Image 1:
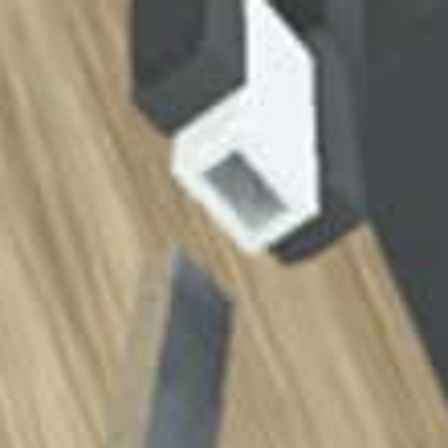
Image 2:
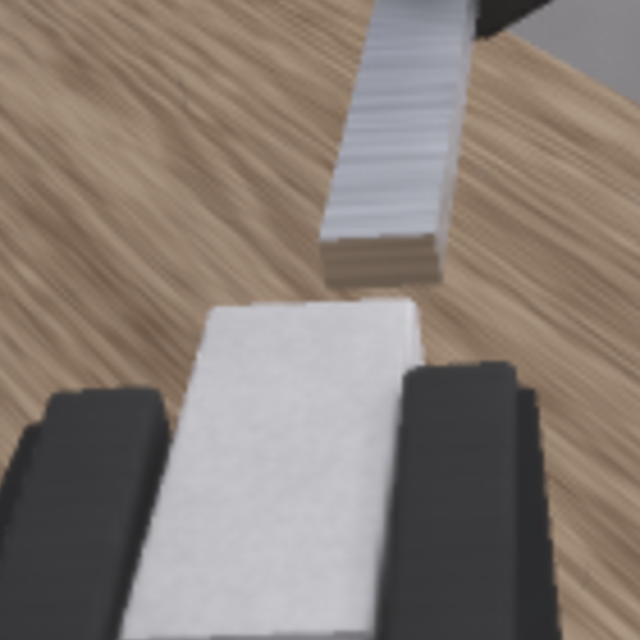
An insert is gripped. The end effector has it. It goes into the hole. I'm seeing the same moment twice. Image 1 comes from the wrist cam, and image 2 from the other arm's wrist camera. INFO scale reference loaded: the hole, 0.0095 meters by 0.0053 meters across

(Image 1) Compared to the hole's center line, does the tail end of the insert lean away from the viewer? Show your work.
Tip at [188, 284]
20 mm back along its center line: [169, 406]
If it were straight, that would be at [177, 400]
The difference has a component of 5.8 px away from the viewer
At about 9.01 px/mm, that's 5.8 / 9.01 = 0.6 mm
Its tail end leans asin(0.6 / 20) = 2° that way, so its tip points toward the viewer
Answer: Yes

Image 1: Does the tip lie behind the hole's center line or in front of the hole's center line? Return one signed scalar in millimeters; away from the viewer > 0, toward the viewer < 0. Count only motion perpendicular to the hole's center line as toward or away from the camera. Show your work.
Image 1: tip at [188, 284], hole at [245, 191]
Image 2: tip at [380, 262], hole at [321, 354]
Let g be the gap along the axis, d the offset away from image 1's camera, and s the offset to the right in image 1
s ≈ -5.3 mm
In image 1 it looks 9.6 mm out along the axis: 0.48 g + 0.88 d + 0.03 s = 9.6
In image 2 it looks 7.5 mm out along the axis: 0.69 g - 0.61 d + 0.39 s = 7.5
Solving: g = 16.0 mm, d = 2.4 mm
Answer: 2.4

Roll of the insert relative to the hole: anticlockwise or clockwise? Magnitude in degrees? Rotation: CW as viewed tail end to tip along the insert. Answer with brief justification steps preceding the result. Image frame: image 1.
Across its tip, its midline runs from [160, 253] to [216, 314]
Matched to the hole, that would run from [160, 254] to [216, 314]
So it's rolled about 1° clockwise
Answer: 1° clockwise

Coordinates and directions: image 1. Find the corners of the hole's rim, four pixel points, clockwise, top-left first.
[198, 174], [237, 148], [290, 208], [253, 234]

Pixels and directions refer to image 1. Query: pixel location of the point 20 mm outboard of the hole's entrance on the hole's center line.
[241, 288]

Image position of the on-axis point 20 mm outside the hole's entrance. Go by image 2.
[355, 174]

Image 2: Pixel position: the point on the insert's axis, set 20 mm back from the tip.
[406, 121]

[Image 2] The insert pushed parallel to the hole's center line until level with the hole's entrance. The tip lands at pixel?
[355, 413]

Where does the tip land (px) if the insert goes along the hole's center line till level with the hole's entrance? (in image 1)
[195, 207]
